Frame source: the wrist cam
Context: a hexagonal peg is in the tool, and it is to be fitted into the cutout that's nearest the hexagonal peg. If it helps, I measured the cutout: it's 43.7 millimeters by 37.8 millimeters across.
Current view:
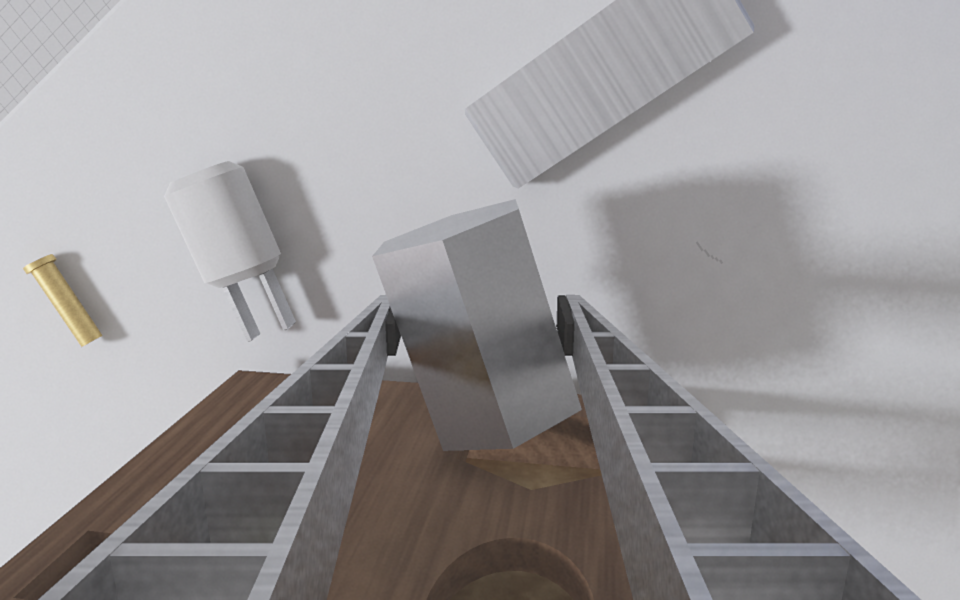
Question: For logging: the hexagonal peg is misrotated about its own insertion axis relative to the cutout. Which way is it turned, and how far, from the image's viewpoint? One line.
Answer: counterclockwise 9.2 degrees

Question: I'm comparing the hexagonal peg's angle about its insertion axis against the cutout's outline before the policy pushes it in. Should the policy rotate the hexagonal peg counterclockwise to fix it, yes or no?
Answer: No.

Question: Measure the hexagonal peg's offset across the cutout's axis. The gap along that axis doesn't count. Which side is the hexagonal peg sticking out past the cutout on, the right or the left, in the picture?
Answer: left

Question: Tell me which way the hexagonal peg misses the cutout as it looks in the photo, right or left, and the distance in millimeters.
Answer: Left, 7 millimeters

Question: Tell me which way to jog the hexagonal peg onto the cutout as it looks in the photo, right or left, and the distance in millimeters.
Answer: Right, 7 millimeters

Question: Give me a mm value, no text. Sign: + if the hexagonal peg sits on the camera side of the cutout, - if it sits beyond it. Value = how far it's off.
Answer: 4

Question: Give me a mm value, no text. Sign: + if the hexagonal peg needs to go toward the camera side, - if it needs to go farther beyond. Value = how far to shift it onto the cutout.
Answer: -4

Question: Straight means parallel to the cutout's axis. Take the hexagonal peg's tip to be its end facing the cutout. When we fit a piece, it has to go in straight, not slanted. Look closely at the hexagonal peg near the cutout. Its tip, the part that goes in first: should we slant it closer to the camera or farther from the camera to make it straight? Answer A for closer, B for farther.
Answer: B

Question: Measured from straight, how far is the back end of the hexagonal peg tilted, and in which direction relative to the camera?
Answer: 2.4°, away from the camera

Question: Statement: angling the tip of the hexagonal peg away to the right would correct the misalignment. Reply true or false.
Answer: false

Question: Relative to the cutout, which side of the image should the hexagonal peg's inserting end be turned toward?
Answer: Left
